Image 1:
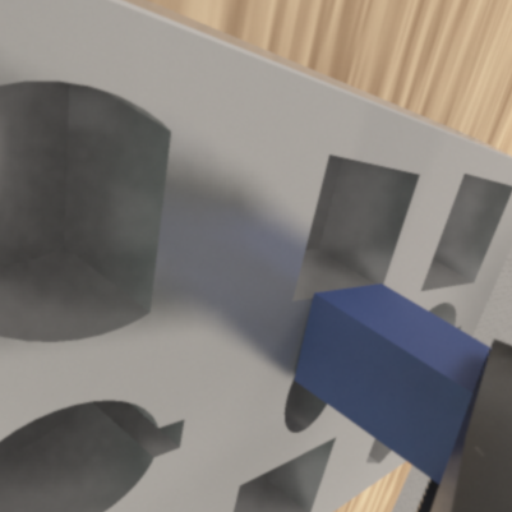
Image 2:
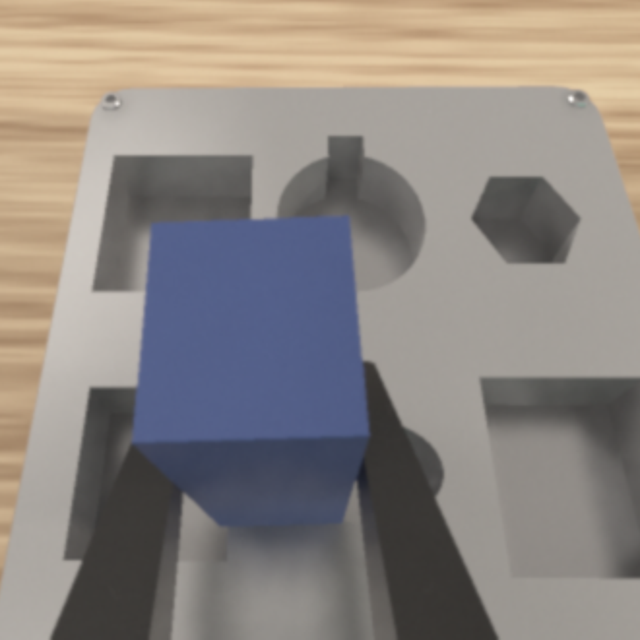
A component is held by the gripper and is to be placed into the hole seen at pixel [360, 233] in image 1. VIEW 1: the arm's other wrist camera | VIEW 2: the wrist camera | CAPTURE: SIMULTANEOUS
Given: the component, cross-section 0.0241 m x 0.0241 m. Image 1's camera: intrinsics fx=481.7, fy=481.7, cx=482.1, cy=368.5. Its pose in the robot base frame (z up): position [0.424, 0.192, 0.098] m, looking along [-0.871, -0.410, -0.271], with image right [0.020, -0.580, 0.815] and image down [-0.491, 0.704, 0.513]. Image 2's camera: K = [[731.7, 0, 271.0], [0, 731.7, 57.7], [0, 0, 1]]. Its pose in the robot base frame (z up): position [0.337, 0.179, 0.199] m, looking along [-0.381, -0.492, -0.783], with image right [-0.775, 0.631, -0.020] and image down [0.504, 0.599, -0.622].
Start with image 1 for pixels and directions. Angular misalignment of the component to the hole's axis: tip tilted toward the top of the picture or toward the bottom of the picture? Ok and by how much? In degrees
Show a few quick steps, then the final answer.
Tip at (339, 329)
30 mm back along its center line: (430, 388)
If it were straight, that would be at (430, 390)
The difference has a component of 1.8 px toward the top of the picture
At about 4.13 px/mm, that's 1.8 / 4.13 = 0.4 mm
Its rear end leans asin(0.4 / 30) = 1° that way, so its tip points toward the bottom of the picture
So: 1 degree down
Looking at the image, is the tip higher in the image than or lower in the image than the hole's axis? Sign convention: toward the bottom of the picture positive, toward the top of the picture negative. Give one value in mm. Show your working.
Tip at (339, 329), hole at (360, 233)
Gap along the axis ≈ 0.7 mm
Pushed straight in, it lands at (337, 328)
Its miss has a component of 92.0 px toward the bottom of the picture
Scale that way ≈ 4.05 px/mm
Offset = 92.0 / 4.05 = 22.7 mm
So: 22.7
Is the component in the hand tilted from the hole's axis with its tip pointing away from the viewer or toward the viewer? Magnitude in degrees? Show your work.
Tip at (339, 329)
30 mm back along its center line: (430, 388)
If it were straight, that would be at (430, 390)
The difference has a component of 1.3 px toward the viewer
At about 1.45 px/mm, that's 1.3 / 1.45 = 0.9 mm
Its rear end leans asin(0.9 / 30) = 2° that way, so its tip points away from the viewer
So: 2 degrees away
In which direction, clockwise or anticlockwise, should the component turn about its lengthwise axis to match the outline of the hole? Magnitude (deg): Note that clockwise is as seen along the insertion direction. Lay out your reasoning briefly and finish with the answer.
Across its tip, its midline runs from (329, 368) to (350, 287)
Matched to the hole, that would run from (328, 368) to (351, 287)
So it's rolled about 1° anticlockwise
So: 1 degree clockwise
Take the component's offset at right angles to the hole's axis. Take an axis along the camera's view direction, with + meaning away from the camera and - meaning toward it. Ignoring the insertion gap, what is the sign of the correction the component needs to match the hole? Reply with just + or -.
-
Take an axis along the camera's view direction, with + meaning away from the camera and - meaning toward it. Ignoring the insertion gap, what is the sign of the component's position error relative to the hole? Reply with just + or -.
+
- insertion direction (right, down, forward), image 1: [-0.81, -0.51, 0.27]
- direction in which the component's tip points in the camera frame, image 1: [-0.82, -0.50, 0.30]
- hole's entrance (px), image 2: (153, 468)
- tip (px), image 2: (279, 456)
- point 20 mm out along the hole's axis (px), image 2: (137, 448)
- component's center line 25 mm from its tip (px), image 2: (274, 432)
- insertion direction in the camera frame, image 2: [0.02, 0.62, 0.78]
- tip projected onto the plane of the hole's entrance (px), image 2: (279, 457)
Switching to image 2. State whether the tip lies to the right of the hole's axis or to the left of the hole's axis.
right
